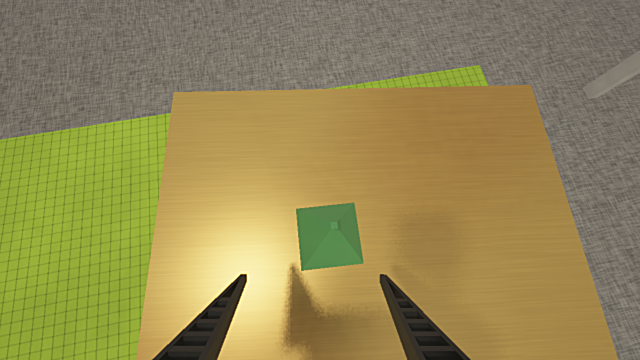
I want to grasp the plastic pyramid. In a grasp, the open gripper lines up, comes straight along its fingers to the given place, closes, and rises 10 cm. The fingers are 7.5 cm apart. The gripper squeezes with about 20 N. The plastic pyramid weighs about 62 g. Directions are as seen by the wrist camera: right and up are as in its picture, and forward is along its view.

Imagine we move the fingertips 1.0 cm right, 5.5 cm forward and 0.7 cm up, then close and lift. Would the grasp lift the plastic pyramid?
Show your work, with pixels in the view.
Open fingertips: (280, 242) and (377, 243)
Their height above the table: 2.8 cm
Way in: clear.
The fingers overlap it by 1.3 cm from their tips.
Width at the pads: 3.3 cm
Once gripped, the pads press on it about 20° from head-on.
Weight: about 62 g
Center of mass: (330, 233)
The pads can hold that.
Answer: Yes
